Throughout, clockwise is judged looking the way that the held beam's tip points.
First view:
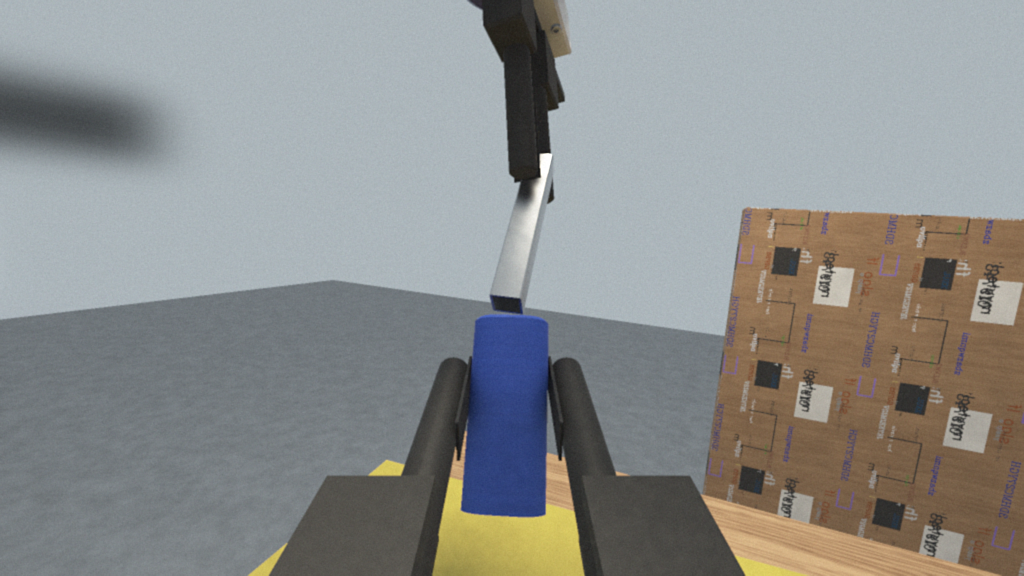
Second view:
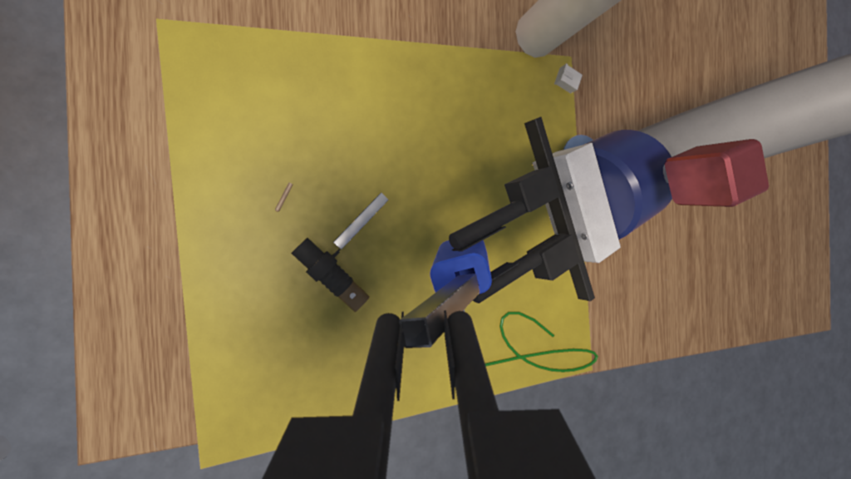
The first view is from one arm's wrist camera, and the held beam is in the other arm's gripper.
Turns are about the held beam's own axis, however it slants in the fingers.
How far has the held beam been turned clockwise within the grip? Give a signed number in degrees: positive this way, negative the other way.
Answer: -11
